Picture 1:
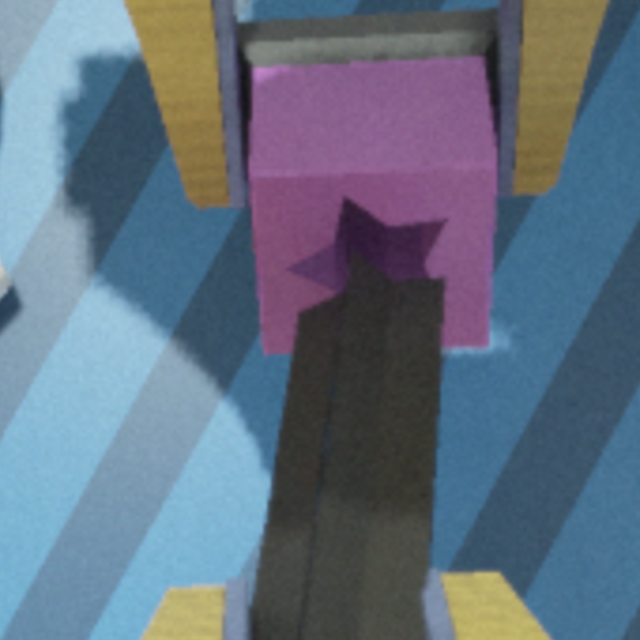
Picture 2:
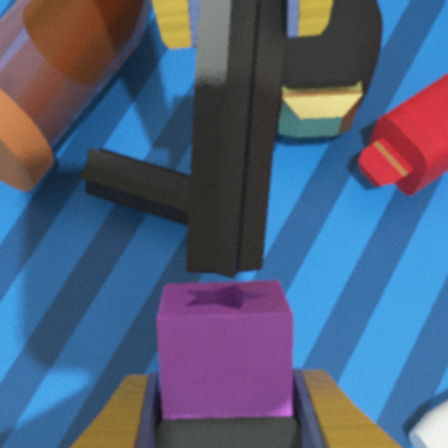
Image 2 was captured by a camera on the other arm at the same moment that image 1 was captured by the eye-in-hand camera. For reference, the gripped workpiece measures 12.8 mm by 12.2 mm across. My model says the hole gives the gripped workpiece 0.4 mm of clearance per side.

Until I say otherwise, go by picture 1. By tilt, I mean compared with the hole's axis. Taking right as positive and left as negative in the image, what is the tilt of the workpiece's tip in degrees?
5°
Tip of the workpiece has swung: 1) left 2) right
2
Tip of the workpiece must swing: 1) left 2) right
1
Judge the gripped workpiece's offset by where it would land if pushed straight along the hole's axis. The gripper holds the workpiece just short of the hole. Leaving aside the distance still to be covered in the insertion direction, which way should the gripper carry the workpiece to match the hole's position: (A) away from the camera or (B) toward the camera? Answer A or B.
B
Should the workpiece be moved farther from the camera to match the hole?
No
